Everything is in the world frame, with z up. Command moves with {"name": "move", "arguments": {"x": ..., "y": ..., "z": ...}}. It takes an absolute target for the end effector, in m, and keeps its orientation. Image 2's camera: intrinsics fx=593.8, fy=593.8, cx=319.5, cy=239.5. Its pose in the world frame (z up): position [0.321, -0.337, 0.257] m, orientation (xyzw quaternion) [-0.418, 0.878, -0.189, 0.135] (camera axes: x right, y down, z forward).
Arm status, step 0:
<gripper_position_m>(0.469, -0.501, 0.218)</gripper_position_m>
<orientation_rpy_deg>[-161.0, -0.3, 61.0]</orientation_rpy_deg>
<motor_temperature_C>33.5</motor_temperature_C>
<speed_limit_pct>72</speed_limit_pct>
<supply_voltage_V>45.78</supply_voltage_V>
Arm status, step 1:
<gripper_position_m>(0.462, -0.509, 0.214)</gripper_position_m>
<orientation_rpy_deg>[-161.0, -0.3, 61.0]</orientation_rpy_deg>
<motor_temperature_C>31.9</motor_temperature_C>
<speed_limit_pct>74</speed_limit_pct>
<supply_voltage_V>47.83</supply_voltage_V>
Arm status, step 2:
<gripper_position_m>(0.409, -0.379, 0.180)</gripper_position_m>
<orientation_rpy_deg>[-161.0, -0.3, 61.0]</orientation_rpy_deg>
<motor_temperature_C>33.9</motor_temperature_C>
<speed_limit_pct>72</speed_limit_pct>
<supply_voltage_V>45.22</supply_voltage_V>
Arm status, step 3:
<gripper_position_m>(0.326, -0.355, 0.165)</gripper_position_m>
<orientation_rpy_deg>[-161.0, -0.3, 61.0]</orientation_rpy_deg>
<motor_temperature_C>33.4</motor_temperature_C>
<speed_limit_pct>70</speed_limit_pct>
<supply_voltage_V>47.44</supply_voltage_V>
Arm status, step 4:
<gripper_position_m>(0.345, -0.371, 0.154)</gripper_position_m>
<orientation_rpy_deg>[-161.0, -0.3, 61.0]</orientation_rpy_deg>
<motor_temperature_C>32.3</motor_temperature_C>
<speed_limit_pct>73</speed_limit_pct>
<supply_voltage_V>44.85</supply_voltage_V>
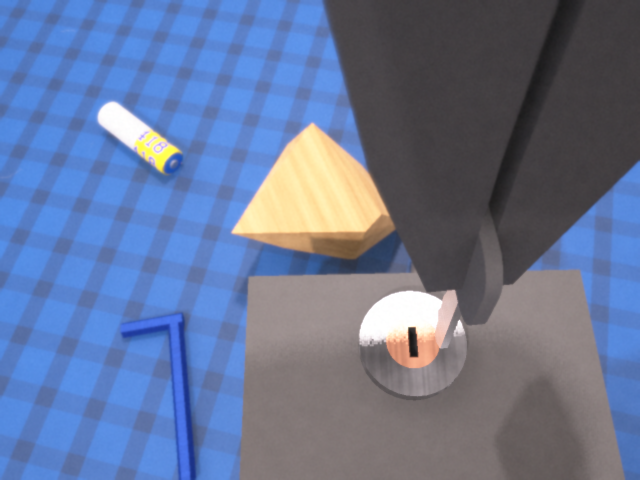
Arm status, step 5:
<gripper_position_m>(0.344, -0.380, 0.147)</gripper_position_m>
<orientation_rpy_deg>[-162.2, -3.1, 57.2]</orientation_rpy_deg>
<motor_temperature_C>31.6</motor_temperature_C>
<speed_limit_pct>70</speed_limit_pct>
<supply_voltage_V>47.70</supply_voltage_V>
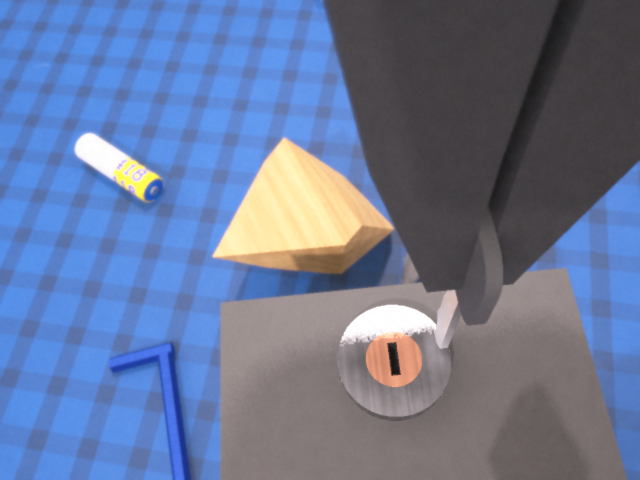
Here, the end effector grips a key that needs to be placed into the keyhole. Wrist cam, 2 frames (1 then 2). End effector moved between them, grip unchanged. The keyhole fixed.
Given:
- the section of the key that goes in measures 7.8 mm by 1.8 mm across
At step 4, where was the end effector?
(0.345, -0.371, 0.154)

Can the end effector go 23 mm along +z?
{"name": "move", "arguments": {"x": 0.344, "y": -0.380, "z": 0.170}}
